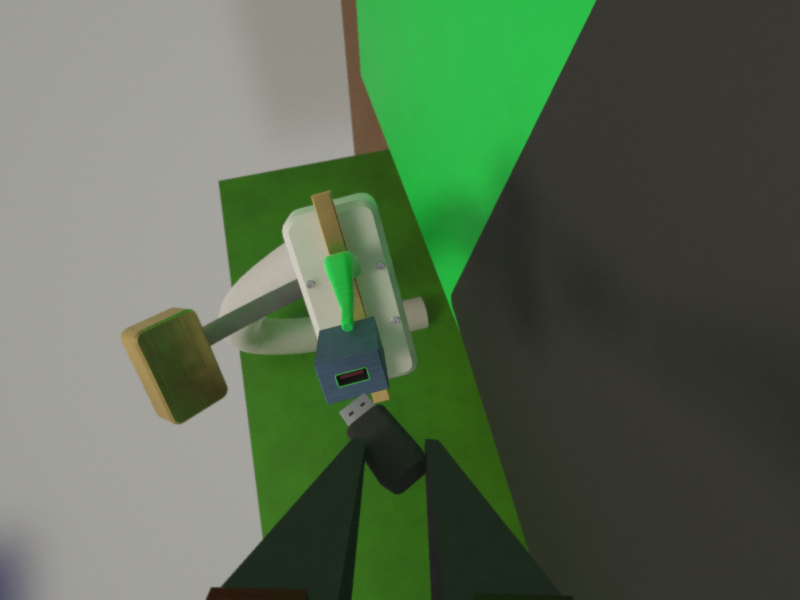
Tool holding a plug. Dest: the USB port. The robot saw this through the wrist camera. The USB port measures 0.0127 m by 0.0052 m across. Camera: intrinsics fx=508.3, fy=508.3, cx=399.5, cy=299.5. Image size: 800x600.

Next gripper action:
Tilt the plug's rear end 20° left, pivoting on its tip. Roll it 16° clockwise, as seen from its rear end. Move the plug 0.7 mm left and 4.4 mm to the near side. Then slide it straight in.
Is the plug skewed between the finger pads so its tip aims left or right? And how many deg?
Left, 26°
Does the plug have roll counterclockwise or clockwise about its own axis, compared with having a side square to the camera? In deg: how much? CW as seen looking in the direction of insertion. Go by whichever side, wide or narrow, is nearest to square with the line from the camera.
Clockwise, 1°
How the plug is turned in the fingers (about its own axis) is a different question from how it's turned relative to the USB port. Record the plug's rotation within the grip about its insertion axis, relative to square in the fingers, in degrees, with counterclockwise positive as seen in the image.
+32°
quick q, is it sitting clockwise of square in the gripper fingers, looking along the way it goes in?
no
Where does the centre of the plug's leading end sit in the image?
x=354, y=405
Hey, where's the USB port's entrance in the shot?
x=352, y=377
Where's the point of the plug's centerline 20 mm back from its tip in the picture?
x=375, y=432
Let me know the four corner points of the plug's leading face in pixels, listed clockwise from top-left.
x=338, y=412, x=364, y=392, x=369, y=399, x=344, y=419
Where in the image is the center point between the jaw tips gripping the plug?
x=395, y=445
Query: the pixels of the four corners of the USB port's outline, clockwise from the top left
x=335, y=375, x=365, y=367, x=369, y=378, x=339, y=386
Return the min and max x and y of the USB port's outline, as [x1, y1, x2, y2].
[335, 367, 369, 386]
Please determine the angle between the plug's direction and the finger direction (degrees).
26°
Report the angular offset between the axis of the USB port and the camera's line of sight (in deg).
28°
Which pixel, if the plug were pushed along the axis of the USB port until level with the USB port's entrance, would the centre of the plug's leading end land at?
x=354, y=386
